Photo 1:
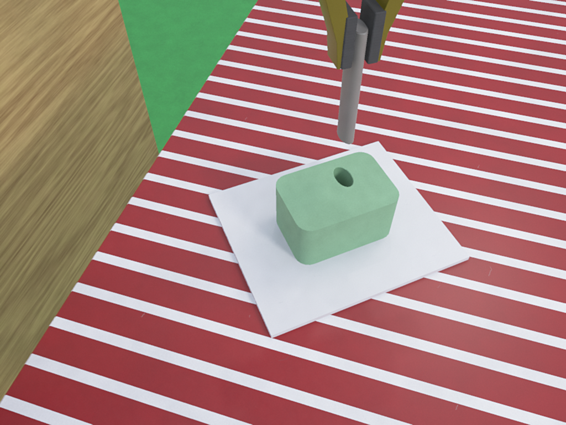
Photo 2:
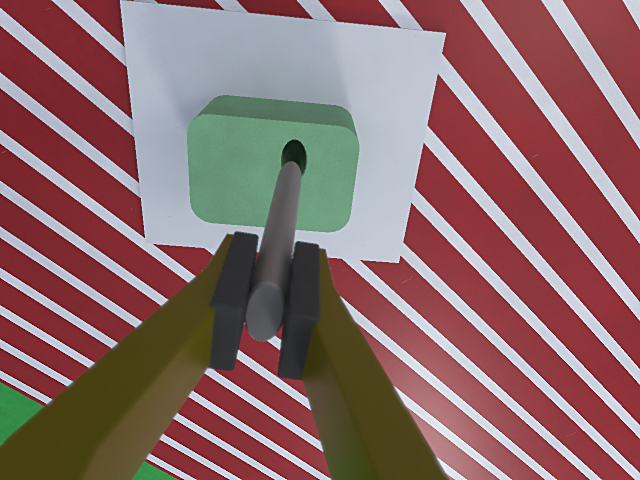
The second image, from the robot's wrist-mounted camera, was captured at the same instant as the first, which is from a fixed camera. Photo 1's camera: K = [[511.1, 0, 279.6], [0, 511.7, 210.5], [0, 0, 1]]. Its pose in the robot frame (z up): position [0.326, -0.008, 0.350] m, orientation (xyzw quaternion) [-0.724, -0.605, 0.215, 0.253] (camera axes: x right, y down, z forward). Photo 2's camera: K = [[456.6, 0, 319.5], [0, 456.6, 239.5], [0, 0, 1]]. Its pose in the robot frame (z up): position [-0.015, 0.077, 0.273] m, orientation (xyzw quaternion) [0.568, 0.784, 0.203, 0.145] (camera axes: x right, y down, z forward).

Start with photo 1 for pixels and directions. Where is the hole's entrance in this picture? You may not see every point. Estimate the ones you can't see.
[343, 176]
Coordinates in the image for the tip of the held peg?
[345, 135]
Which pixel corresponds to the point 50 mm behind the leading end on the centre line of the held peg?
[351, 80]
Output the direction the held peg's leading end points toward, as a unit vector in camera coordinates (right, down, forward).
[0.02, 0.62, 0.78]
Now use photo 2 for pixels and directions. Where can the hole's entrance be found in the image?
[293, 161]
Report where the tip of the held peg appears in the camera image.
[289, 182]
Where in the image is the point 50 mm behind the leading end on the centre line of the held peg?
[278, 238]
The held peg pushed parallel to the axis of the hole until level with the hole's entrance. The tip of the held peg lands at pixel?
[293, 153]
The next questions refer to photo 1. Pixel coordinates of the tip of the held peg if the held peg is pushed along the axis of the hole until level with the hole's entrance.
[340, 173]
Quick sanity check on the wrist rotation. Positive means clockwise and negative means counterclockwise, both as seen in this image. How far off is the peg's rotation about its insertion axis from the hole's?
5°
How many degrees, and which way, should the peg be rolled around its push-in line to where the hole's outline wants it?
5° counterclockwise.
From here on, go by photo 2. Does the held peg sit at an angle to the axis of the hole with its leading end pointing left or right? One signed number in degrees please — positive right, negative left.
1
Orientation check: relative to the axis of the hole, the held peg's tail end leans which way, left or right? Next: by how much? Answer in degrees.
left, 1°
